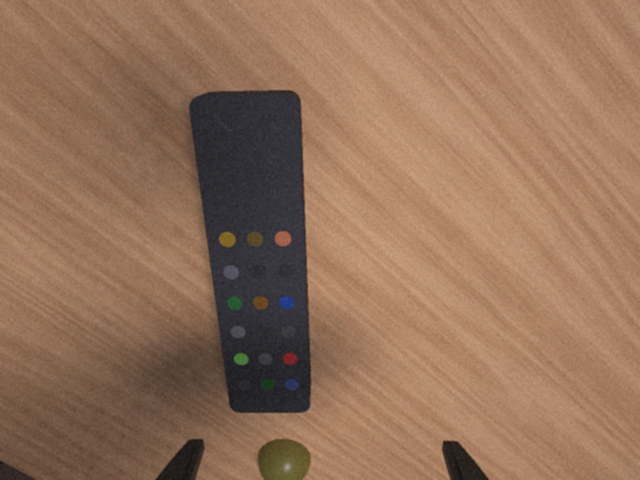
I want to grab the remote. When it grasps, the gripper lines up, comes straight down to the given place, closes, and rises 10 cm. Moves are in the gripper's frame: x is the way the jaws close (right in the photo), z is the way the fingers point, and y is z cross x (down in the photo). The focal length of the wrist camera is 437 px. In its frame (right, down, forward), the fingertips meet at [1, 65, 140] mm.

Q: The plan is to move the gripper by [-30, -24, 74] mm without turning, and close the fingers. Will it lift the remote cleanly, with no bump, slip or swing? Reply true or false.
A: true

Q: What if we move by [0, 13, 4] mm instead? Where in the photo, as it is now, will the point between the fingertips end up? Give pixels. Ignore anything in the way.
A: [323, 462]

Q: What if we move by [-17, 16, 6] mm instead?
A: [273, 462]

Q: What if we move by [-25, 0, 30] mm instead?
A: [257, 378]

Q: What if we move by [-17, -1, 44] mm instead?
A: [281, 353]
